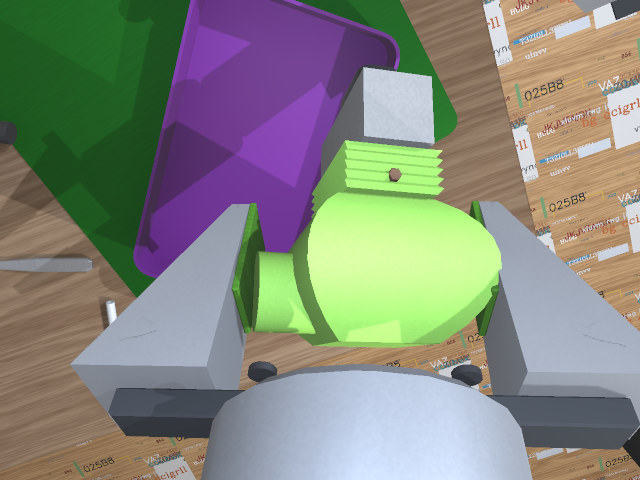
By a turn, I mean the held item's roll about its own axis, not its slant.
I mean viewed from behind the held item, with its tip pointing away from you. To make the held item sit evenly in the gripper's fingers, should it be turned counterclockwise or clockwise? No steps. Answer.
counterclockwise
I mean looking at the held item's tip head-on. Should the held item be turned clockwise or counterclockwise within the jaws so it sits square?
clockwise
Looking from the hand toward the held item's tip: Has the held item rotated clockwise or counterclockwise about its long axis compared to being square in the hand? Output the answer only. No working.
clockwise
